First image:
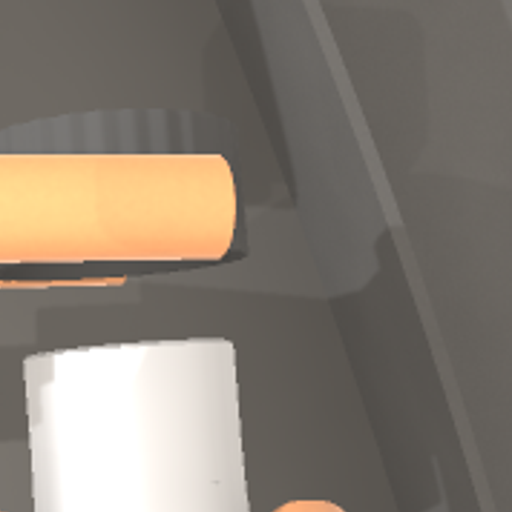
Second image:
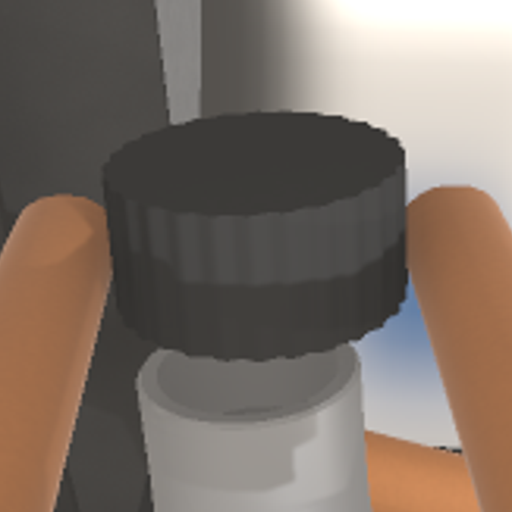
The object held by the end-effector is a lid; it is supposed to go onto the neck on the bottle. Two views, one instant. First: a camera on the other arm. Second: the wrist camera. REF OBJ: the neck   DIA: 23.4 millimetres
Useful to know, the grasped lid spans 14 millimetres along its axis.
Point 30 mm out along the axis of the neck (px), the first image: (105, 90)
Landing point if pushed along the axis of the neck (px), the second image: (269, 370)
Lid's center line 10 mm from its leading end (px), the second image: (255, 198)
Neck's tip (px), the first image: (128, 349)
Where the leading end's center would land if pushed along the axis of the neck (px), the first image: (123, 348)
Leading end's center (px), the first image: (116, 265)

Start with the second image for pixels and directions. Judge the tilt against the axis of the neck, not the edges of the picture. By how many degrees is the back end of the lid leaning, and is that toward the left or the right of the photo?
2°, toward the right.

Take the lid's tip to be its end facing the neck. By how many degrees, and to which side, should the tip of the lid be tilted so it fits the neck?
2° to the right

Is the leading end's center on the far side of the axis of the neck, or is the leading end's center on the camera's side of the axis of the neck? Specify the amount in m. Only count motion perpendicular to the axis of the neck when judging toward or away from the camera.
Camera's side, 0.0012 m
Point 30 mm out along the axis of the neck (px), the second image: (219, 91)
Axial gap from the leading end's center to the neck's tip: 0.0092 m
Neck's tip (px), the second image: (248, 366)
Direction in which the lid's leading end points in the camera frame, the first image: [0.08, 0.99, 0.08]
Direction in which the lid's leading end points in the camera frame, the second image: [0.07, 0.93, 0.36]
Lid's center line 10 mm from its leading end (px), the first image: (108, 177)
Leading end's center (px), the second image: (261, 291)

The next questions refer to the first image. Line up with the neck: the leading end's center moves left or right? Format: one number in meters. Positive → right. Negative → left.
+0.0005

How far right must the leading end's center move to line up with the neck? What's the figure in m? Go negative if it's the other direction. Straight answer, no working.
+0.0005
